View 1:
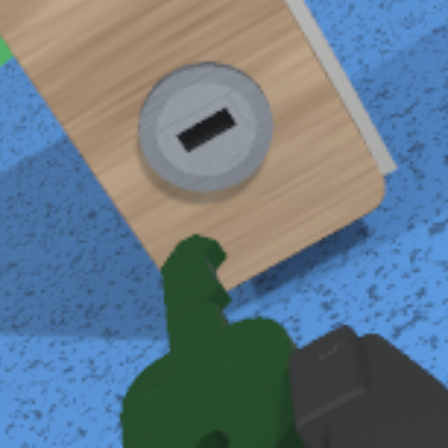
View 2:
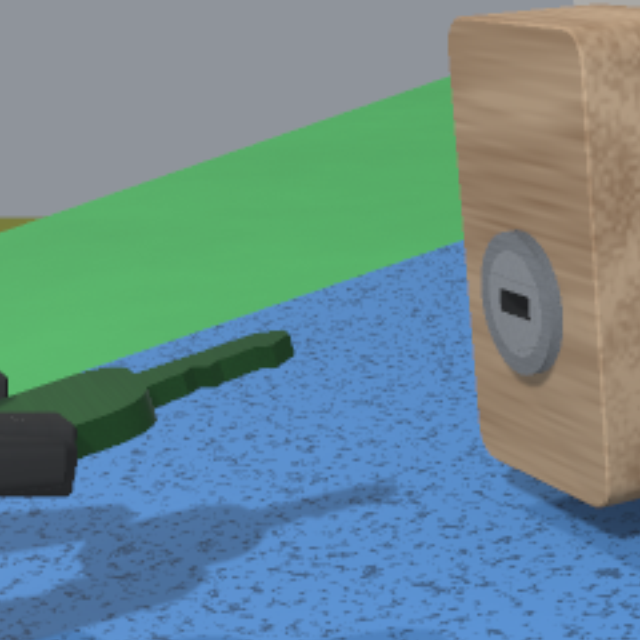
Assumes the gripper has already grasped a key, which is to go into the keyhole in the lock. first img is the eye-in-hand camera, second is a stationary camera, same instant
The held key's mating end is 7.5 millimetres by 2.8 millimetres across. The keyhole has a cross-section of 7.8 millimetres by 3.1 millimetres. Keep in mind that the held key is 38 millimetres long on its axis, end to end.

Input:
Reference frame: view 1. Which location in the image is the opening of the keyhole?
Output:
[206, 130]
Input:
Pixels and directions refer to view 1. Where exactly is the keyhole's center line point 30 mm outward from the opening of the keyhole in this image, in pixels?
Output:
[229, 224]
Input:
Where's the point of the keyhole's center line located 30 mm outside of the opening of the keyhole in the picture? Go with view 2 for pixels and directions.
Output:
[290, 344]
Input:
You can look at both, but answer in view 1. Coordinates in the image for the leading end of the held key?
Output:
[192, 245]
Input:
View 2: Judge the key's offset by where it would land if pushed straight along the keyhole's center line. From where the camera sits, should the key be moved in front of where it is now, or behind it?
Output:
in front
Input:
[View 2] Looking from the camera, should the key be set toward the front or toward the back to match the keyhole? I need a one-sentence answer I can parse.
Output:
It should be set toward the front.
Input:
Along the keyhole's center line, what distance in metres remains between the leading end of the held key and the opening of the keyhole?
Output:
0.0281 m
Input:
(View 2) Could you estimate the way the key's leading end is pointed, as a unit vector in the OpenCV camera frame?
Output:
[0.86, -0.35, 0.36]
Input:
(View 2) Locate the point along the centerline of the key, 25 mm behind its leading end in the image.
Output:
[87, 411]
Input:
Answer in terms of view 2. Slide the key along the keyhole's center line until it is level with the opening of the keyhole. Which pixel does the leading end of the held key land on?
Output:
[495, 304]
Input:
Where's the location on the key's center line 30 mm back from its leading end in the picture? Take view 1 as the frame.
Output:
[216, 427]
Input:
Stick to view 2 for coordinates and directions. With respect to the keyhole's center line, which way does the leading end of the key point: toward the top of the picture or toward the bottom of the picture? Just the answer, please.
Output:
Up
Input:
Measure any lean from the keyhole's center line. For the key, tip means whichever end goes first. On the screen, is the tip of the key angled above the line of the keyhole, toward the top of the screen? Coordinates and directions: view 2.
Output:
Yes
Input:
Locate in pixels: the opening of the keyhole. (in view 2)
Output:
[514, 304]
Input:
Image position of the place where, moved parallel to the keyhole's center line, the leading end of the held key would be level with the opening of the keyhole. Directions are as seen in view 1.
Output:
[176, 154]
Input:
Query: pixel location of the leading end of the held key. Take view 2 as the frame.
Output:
[289, 342]
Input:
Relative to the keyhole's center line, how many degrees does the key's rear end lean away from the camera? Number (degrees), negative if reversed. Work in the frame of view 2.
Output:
8
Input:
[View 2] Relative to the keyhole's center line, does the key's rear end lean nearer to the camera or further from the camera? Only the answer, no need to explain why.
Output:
Further
